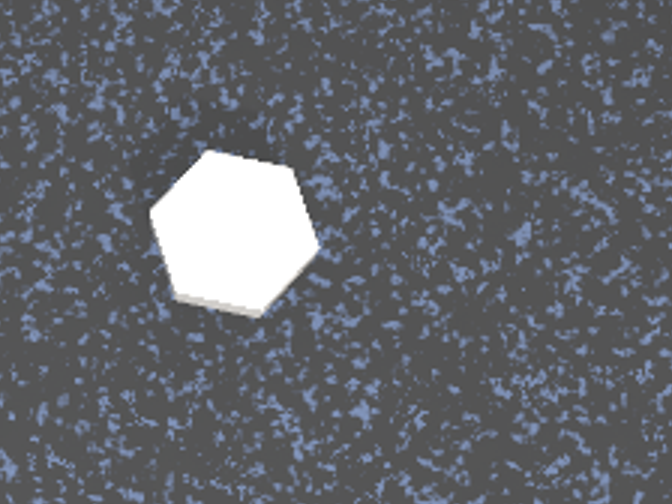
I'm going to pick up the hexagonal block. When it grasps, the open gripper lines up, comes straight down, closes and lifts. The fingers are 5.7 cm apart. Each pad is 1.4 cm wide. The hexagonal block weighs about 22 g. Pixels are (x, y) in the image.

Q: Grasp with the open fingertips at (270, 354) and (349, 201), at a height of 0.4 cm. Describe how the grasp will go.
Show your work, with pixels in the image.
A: Way in: clear.
The fingers overlap it by 0.9 cm from their tips.
They only catch its edge, so the first finger pushes it aside.
Answer: A finger catches its edge, and pushes it aside.
